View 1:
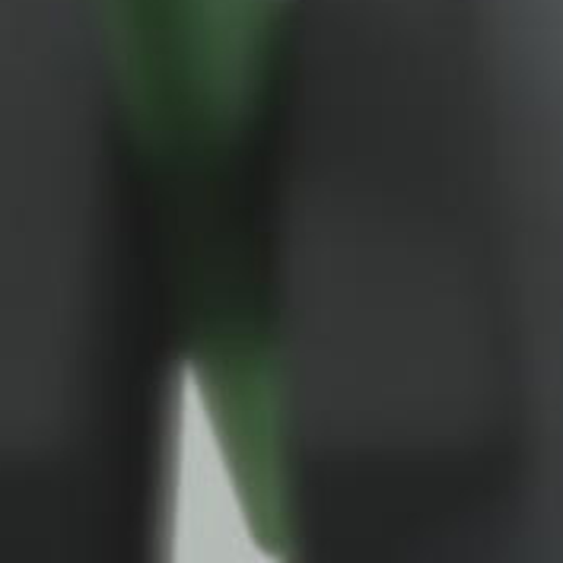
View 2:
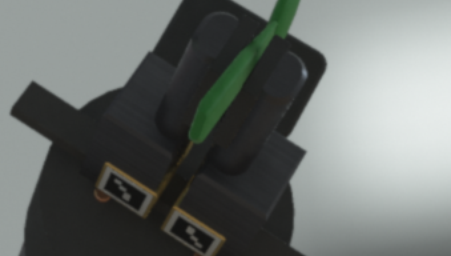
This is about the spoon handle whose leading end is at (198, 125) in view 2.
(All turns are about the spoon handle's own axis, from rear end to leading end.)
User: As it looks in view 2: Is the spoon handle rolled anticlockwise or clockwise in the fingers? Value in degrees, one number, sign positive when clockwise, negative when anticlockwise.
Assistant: -11
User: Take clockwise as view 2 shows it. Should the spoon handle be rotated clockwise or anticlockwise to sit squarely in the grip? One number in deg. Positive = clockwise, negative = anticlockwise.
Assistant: +11
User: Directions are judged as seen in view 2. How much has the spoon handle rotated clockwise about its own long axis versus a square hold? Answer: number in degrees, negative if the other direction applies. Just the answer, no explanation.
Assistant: -11
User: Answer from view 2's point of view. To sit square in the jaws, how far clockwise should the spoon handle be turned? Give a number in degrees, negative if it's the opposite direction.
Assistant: +11
